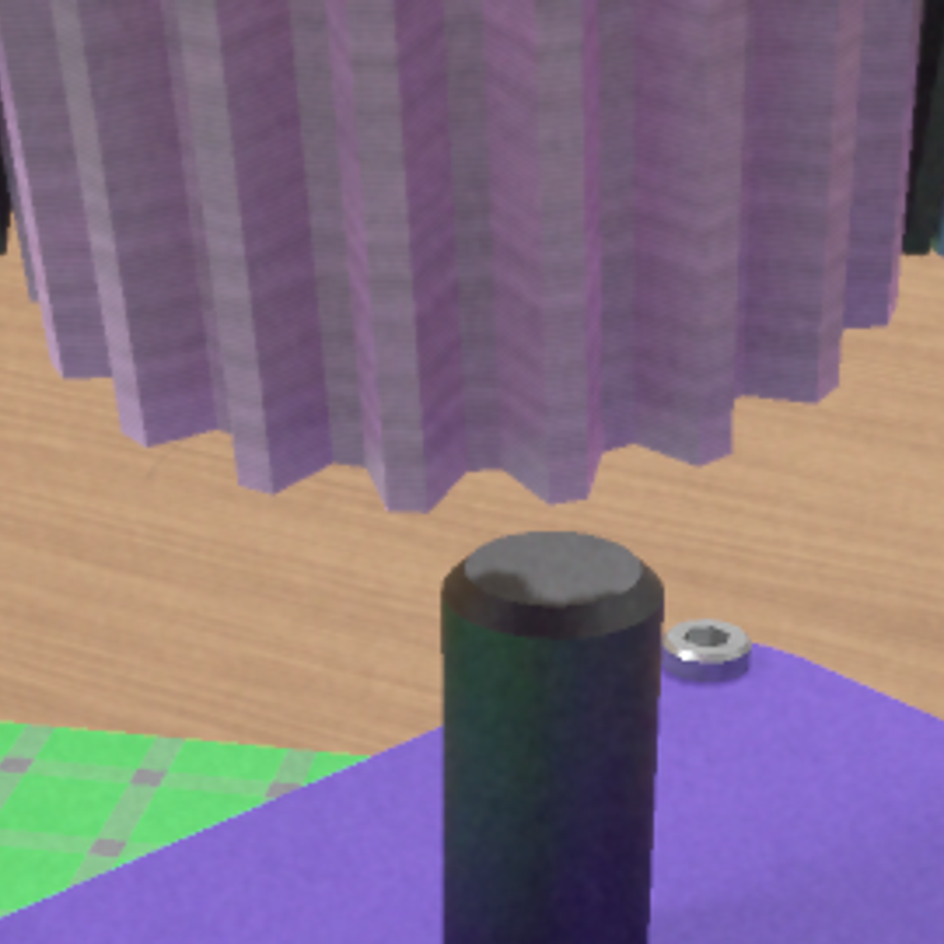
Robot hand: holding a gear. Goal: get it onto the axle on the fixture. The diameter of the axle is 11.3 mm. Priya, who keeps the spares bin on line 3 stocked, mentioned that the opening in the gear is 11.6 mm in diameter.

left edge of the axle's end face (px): (465, 566)
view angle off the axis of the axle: 65°

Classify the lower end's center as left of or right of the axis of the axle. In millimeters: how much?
left, 4 mm

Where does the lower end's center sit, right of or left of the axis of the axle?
left
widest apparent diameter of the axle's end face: 175 px
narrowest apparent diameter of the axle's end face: 75 px
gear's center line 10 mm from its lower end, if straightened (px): (466, 17)
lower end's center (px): (465, 242)

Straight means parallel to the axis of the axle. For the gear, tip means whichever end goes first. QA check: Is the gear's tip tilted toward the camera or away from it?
The tip is tilted 14° away from the camera.

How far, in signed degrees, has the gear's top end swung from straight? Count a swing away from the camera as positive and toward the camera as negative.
-14°
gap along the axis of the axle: 18 mm
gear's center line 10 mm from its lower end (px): (455, 38)
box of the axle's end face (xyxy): [465, 530, 641, 605]
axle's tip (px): (553, 567)
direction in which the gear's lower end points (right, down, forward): [0.05, 0.69, 0.72]
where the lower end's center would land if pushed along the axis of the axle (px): (464, 609)
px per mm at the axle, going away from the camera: 8.5

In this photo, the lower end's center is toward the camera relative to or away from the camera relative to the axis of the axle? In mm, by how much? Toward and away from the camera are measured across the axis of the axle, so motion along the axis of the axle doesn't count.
toward, 5 mm
